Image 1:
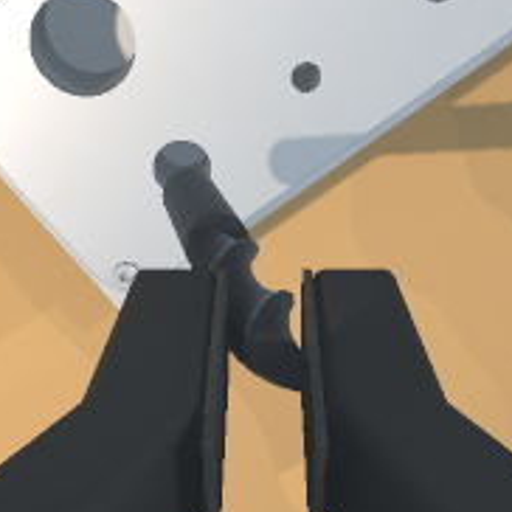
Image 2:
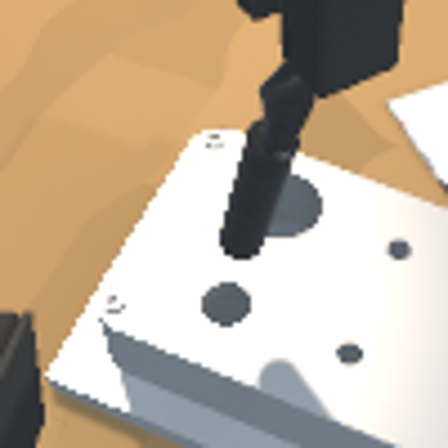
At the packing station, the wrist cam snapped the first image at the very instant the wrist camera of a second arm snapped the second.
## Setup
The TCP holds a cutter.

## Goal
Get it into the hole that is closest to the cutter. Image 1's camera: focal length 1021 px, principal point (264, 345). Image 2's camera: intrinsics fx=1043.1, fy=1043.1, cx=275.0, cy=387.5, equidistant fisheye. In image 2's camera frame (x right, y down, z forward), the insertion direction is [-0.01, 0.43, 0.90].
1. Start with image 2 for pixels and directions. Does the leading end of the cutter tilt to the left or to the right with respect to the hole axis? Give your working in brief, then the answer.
Leading end at (240, 243)
50 mm back along its center line: (287, 92)
If it were straight, that would be at (233, 77)
The difference has a component of 52.7 px to the right
At about 6.13 px/mm, that's 52.7 / 6.13 = 8.6 mm
Its tail end leans asin(8.6 / 50) = 10° that way, so its leading end points to the left
Answer: left
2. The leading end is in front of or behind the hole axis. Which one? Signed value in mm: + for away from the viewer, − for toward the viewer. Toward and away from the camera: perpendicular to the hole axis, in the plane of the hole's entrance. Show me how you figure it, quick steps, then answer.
Image 2: leading end at (240, 243), hole at (226, 303)
Image 1: leading end at (188, 194), hole at (182, 168)
Let g be the gap along the axis, d the offset away from image 2's camera, and s the offset to the right in image 2
s ≈ 3.6 mm
In image 2 it looks 12.1 mm out along the axis: 0.5 g + 0.87 d - 0.01 s = 12.1
In image 1 it looks 1.5 mm across the axis (right is positive): -0.94 d + 0.33 s = 1.5
Solving: g = 24.8 mm, d = -0.3 mm
Answer: -0.3
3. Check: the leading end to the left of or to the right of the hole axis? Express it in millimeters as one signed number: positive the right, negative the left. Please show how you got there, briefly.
Leading end at (240, 243), hole at (226, 303)
Gap along the axis ≈ 24.9 mm
Pushed straight in, it lands at (242, 304)
Its miss has a component of 15.9 px to the right
Scale that way ≈ 4.46 px/mm
Offset = 15.9 / 4.46 = 3.6 mm
Answer: 3.6
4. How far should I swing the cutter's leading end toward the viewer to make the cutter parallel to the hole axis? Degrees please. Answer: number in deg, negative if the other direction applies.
4
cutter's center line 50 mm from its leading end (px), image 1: (231, 270)
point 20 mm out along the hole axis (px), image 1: (179, 202)
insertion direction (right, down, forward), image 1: [-0.05, -0.46, 0.89]
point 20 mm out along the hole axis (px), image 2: (223, 255)
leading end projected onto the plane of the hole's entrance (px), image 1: (191, 153)
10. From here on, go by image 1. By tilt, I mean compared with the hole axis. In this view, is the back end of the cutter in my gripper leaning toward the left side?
No
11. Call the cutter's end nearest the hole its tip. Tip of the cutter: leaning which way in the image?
Left
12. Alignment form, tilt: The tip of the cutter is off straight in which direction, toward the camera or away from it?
The tip is off straight by 8° away from the camera.
